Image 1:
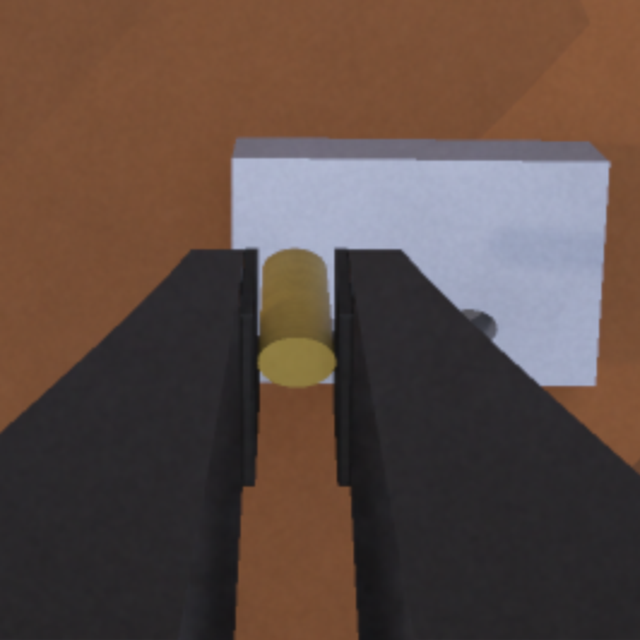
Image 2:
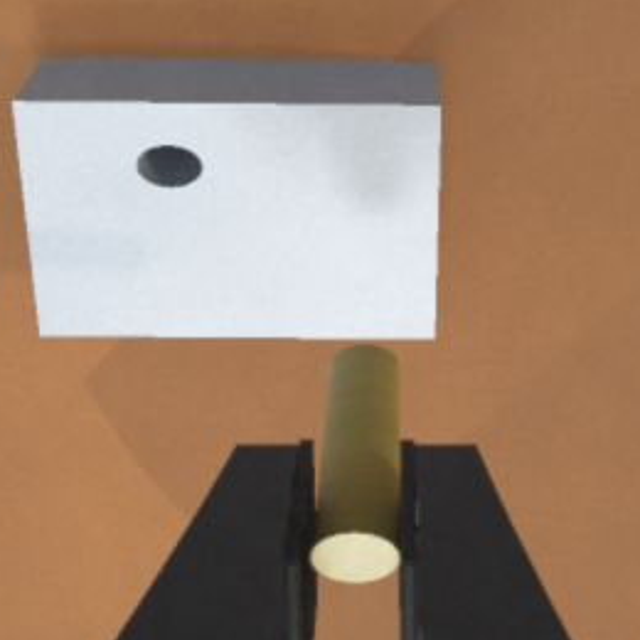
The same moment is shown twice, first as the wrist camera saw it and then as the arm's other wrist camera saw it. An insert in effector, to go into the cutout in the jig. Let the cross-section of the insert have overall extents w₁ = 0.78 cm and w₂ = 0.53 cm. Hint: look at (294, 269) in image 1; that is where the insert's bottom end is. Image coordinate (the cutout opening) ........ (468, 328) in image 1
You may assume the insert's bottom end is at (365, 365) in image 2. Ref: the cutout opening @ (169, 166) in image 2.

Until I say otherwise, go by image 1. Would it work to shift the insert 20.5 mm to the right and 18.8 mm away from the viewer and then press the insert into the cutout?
Yes. It's already straight, so go ahead.
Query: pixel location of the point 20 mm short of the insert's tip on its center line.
(295, 318)
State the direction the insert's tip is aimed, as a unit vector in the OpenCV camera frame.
[-0.01, -0.28, 0.96]
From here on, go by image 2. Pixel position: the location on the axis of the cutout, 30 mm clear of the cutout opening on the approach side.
(127, 280)
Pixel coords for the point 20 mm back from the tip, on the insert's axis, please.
(359, 465)
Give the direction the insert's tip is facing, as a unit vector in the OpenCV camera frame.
[0.01, -0.43, 0.90]
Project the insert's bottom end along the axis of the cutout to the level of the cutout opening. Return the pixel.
(368, 272)
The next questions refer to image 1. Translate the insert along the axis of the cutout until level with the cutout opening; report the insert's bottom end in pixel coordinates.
(295, 227)
